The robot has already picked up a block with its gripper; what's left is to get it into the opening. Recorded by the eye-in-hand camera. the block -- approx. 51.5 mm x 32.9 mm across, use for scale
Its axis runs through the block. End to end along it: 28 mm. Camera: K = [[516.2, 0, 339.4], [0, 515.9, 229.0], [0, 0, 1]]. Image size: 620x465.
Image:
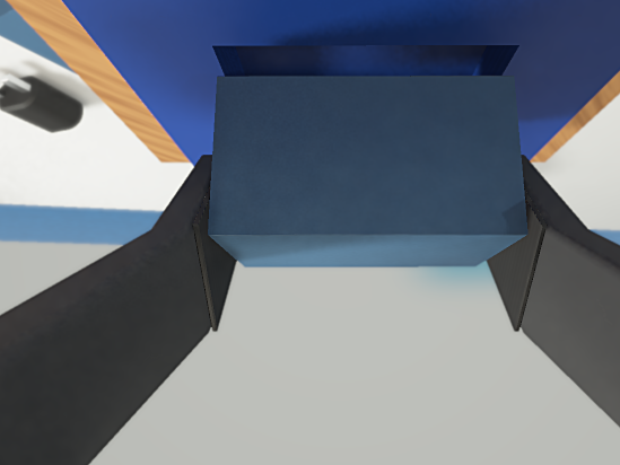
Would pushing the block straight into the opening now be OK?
Yes. It's lined up and straight, so slide it straight in.

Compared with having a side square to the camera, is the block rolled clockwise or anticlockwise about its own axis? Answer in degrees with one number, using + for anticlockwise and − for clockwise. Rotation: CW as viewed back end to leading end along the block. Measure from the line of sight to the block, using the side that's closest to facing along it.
-3

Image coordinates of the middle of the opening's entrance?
(361, 94)

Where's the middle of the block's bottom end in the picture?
(361, 117)

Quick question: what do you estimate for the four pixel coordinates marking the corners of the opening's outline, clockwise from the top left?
(212, 45), (519, 45), (470, 129), (247, 129)

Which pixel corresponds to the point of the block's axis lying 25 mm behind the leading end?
(363, 236)

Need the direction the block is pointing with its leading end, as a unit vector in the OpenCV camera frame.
[0.00, -0.97, 0.23]

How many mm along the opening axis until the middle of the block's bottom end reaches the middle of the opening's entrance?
5.4 mm

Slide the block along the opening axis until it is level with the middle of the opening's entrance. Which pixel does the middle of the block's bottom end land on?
(361, 93)
